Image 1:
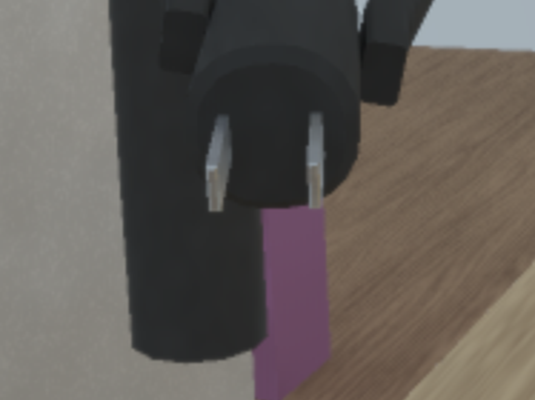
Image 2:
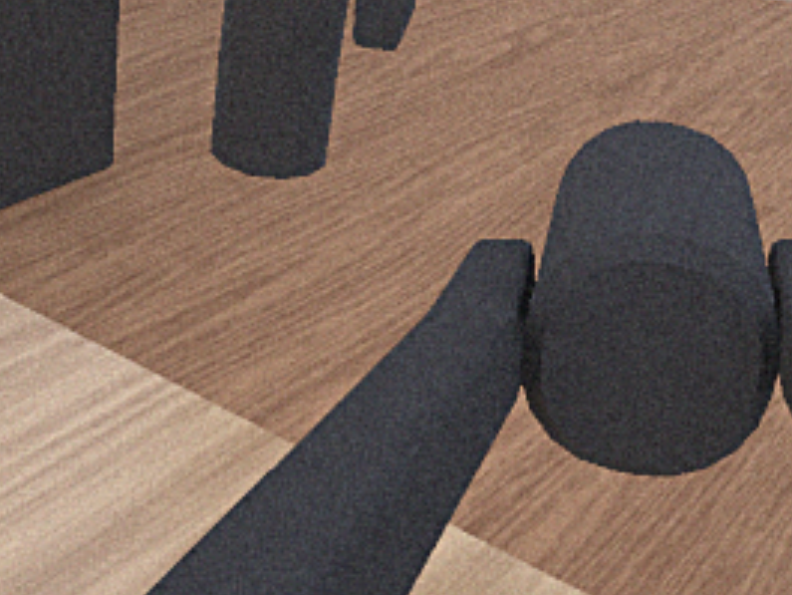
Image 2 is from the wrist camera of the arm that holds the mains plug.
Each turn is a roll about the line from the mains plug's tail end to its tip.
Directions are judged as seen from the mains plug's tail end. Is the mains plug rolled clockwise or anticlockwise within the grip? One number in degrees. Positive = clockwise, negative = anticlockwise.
12
